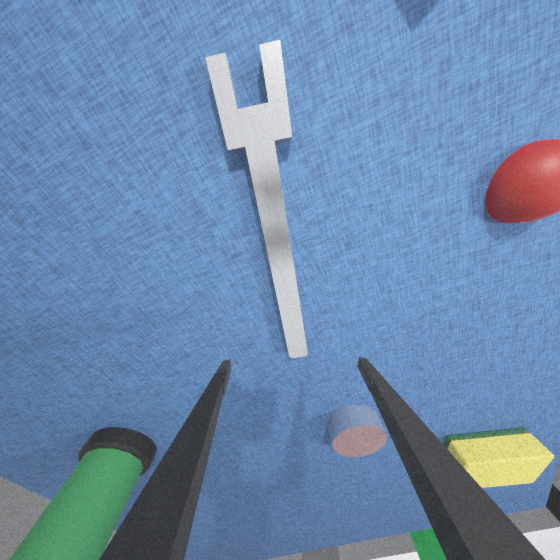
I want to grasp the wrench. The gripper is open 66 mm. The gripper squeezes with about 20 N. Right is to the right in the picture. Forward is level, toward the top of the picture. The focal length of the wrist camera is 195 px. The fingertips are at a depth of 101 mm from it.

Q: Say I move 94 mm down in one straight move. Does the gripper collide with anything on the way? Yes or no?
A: Yes

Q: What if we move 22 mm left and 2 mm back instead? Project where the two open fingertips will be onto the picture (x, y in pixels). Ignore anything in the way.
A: [188, 367] and [315, 365]

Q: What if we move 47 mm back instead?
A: [238, 420] and [345, 417]

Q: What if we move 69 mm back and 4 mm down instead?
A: [242, 433] and [339, 431]

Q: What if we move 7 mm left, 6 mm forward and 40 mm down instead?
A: [232, 310] and [327, 309]
